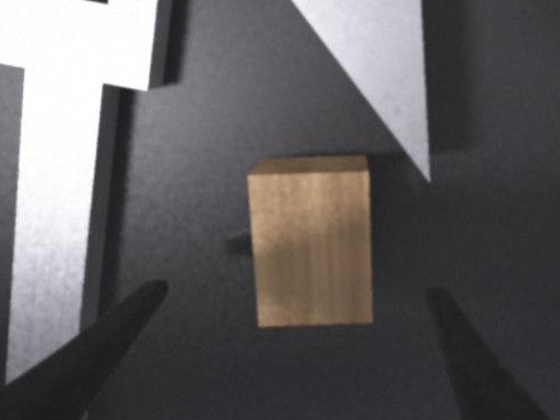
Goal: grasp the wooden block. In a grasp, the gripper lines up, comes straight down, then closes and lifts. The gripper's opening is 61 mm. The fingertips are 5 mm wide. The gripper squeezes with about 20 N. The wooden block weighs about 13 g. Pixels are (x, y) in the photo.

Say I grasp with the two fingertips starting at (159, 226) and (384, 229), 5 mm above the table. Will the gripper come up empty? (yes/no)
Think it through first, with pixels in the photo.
Way in: clear.
The fingers overlap it by 15 mm from their tips.
Width at the pads: 28 mm
Once gripped, the pads press on it head-on.
Weight: about 13 g
Center of mass: (314, 237), 1 mm horizontally from the middle of where it's gripped
The pads can hold that.
Answer: no
